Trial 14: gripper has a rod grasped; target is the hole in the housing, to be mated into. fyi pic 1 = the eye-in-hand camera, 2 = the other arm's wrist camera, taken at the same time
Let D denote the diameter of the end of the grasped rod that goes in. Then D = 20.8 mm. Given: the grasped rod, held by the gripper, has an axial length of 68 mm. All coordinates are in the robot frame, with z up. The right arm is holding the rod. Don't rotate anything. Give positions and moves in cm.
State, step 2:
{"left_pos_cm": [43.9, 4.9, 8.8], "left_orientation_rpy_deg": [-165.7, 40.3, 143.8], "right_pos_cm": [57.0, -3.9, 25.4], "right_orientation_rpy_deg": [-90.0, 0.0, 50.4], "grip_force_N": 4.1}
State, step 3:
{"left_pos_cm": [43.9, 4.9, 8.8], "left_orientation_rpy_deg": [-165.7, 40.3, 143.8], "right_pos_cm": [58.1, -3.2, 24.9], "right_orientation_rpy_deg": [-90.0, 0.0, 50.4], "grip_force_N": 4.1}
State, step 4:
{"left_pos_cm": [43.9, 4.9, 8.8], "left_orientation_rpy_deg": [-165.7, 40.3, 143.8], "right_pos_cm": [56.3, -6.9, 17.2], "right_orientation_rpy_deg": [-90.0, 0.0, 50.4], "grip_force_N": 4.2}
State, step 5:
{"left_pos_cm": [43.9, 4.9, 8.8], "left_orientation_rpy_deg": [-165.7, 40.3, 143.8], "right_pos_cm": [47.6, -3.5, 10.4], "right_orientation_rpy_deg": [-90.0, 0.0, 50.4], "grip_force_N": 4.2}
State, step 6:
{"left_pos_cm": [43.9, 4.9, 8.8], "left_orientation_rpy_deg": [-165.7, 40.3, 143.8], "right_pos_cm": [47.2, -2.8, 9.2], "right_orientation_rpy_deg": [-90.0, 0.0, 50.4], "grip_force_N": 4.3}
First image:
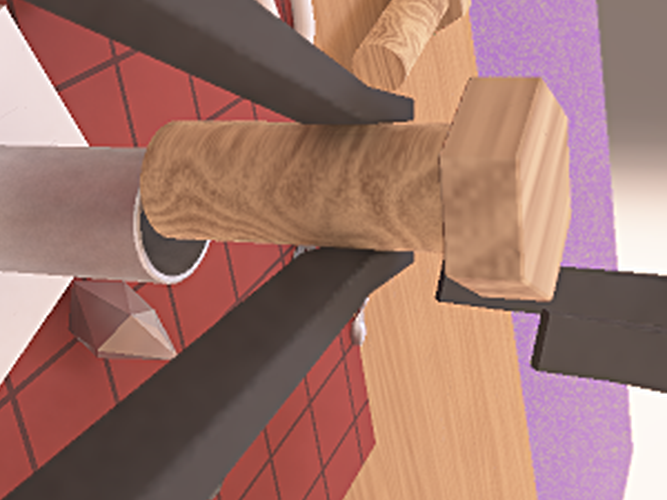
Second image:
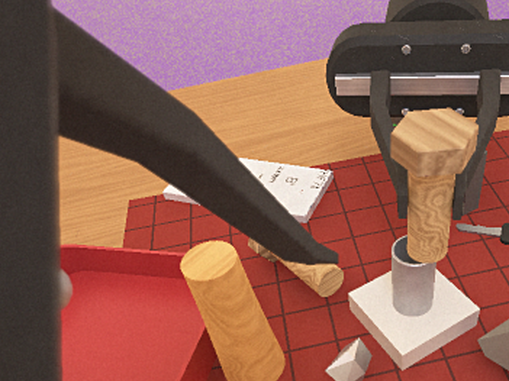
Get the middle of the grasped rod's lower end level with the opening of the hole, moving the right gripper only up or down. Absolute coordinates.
[47.2, -2.8, 9.2]
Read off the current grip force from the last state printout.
4.3 N
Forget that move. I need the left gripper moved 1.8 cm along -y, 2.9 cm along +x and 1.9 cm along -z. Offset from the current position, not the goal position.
[2.9, -1.8, -1.9]
